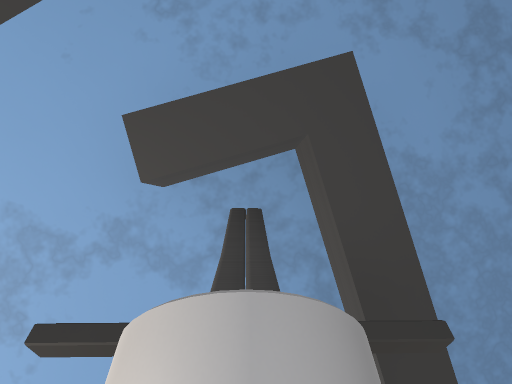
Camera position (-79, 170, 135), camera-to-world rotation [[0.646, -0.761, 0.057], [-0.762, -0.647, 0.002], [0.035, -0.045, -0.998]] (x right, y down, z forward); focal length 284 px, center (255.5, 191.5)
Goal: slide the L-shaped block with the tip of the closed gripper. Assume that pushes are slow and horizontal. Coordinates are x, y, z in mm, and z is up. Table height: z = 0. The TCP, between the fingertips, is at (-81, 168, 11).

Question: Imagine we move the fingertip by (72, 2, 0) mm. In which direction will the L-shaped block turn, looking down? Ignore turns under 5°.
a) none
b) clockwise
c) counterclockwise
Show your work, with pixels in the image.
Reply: The push goes from (246, 212) to (346, 85).
In the image, it goes mostly up.
The center of mass is at (312, 194).
The push's line passes left of the center of mass.
Pushing up, left of the center of mass, turns it clockwise.
Answer: b
